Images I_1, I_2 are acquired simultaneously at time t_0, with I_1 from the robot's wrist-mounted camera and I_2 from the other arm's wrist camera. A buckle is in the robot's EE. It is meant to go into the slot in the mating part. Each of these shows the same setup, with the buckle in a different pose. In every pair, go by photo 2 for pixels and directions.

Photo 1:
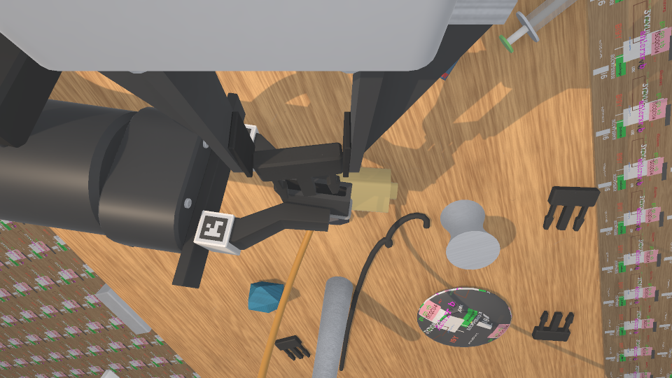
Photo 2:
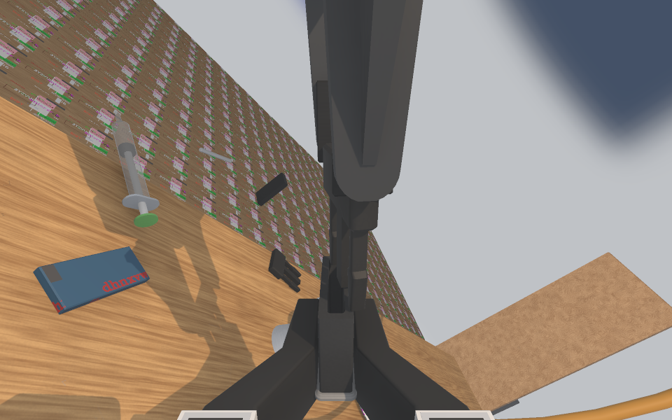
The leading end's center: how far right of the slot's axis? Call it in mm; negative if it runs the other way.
3

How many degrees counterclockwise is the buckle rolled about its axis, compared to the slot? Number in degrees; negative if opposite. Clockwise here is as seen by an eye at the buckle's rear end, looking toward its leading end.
13.5

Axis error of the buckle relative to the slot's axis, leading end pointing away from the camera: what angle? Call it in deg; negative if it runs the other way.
2.9
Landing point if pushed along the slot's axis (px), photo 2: (345, 285)
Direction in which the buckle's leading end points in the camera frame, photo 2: [0.00, 0.92, 0.39]

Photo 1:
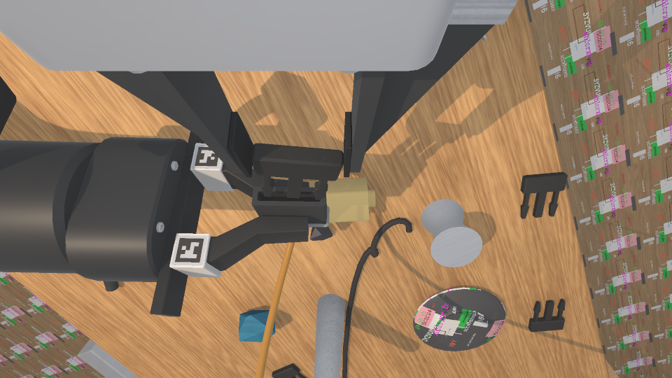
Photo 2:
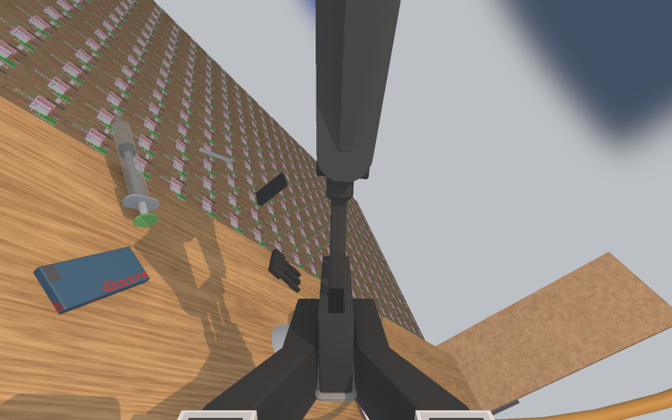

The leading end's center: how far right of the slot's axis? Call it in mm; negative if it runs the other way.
0

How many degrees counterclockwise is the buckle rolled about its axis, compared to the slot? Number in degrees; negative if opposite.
0.8

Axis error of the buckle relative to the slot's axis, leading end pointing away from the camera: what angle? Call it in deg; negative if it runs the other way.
-9.6
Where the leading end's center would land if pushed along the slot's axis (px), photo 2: (336, 278)
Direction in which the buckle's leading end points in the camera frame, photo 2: [-0.03, 0.98, 0.18]

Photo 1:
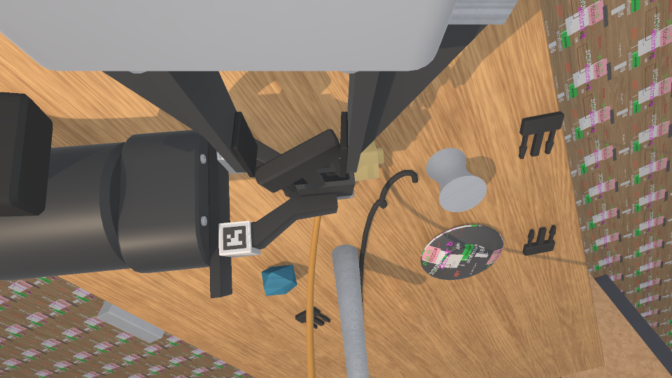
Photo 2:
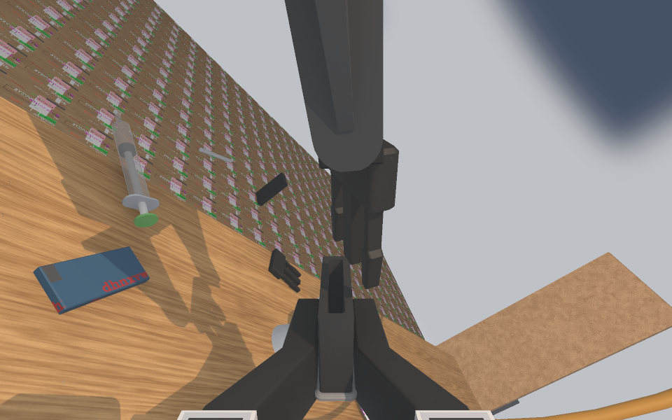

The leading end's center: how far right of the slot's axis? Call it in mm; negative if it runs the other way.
6

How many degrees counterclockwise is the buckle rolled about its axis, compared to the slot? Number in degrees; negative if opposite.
20.5

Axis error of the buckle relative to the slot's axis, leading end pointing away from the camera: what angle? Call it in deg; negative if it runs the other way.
10.4
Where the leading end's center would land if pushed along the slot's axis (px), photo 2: (353, 283)
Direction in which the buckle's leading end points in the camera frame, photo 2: [0.02, 0.86, 0.51]
